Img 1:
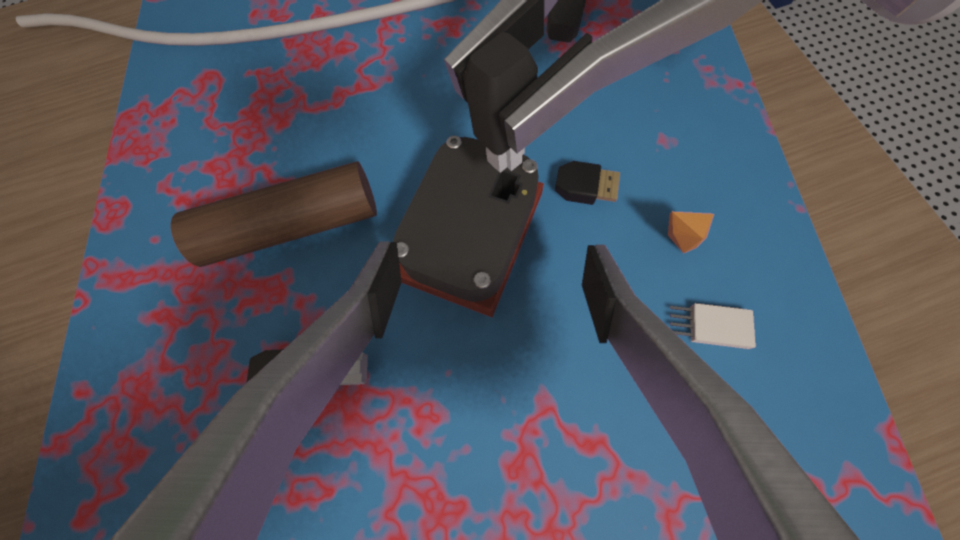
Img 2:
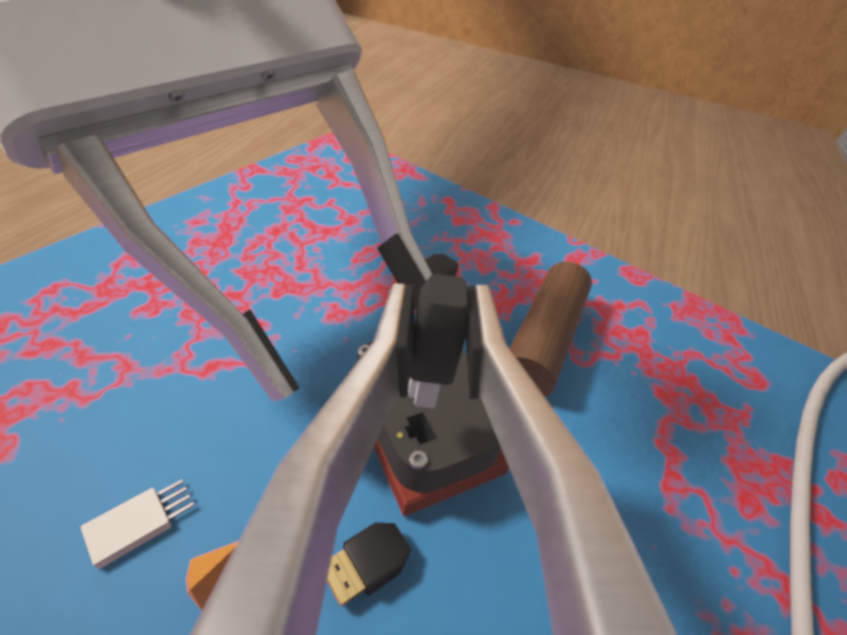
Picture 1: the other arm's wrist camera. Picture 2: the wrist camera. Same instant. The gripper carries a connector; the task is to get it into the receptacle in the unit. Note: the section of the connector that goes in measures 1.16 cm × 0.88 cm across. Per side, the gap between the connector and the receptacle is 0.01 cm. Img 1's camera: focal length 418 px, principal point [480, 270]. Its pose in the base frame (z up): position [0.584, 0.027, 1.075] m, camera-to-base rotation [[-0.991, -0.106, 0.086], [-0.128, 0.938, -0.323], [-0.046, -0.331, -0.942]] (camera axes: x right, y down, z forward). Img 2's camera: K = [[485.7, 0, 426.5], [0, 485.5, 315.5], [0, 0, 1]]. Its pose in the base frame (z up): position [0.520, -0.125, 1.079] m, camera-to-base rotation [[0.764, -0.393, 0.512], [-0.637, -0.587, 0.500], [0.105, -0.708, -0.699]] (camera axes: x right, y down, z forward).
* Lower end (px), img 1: [506, 157]
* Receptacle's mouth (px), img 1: [504, 186]
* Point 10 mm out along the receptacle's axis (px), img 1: [504, 172]
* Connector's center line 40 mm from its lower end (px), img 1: [500, 68]
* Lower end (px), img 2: [425, 393]
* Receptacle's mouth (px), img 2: [421, 428]
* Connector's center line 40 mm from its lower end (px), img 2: [445, 302]
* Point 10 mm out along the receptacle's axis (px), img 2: [424, 412]
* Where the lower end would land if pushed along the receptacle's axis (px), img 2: [419, 427]
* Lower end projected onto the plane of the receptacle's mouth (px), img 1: [505, 187]

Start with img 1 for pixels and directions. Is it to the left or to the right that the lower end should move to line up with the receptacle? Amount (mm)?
0 mm

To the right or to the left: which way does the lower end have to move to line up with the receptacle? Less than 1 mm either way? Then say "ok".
ok

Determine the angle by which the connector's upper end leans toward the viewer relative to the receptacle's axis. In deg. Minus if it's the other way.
0

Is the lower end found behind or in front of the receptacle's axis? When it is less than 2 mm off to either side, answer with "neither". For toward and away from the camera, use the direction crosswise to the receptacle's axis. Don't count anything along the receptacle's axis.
neither

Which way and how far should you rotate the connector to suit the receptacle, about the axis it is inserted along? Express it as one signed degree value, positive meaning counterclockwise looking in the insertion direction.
+28°

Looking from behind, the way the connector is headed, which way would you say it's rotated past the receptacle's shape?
Clockwise.

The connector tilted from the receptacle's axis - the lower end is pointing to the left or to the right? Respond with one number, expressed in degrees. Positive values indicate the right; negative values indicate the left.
3

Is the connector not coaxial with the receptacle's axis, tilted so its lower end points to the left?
No

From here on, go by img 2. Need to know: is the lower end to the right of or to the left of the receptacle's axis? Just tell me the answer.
Left

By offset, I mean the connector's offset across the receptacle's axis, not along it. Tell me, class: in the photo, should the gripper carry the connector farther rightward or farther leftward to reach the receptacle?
It should carry it farther rightward.
